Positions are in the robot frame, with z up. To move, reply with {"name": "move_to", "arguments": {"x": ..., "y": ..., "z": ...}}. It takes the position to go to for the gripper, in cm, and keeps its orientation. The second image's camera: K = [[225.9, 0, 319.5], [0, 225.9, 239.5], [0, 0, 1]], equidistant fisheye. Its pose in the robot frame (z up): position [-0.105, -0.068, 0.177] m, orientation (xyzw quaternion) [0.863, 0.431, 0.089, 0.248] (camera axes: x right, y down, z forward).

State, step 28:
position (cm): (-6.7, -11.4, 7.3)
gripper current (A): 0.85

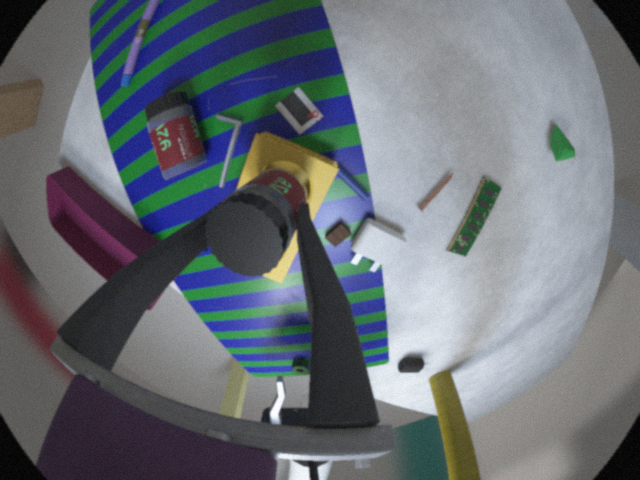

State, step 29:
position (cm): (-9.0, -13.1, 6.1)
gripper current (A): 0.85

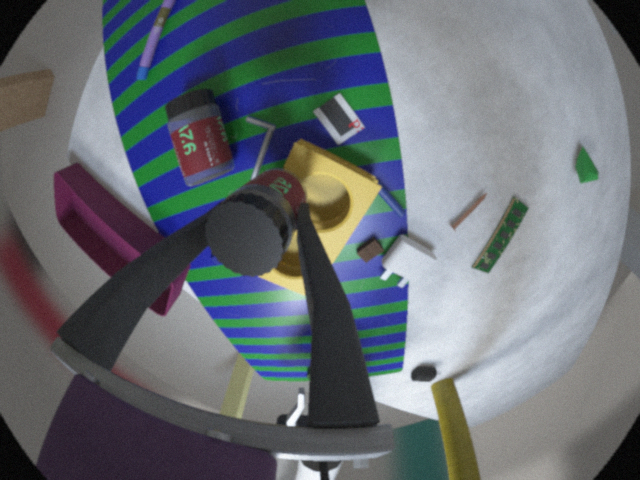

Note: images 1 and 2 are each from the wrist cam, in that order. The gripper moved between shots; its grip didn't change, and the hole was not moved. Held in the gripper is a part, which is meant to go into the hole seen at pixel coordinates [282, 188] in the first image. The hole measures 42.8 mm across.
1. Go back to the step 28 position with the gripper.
{"name": "move_to", "arguments": {"x": -6.7, "y": -11.4, "z": 7.3}}
